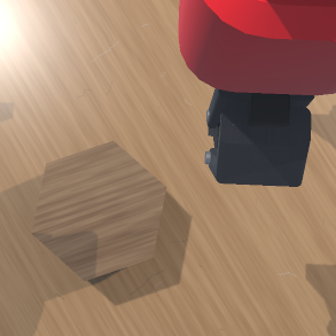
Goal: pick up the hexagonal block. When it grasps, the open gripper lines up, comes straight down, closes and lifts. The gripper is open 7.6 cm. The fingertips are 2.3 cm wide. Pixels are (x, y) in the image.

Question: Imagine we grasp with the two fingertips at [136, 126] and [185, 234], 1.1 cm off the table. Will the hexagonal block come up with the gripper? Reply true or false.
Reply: false
